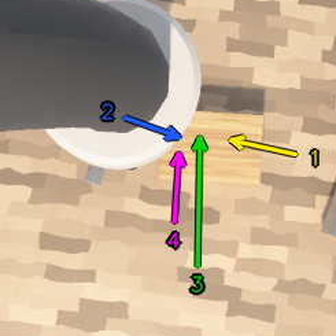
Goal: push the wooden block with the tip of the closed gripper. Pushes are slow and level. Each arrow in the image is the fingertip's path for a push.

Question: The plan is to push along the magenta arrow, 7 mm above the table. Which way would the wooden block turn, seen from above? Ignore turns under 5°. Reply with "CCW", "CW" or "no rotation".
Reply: CW
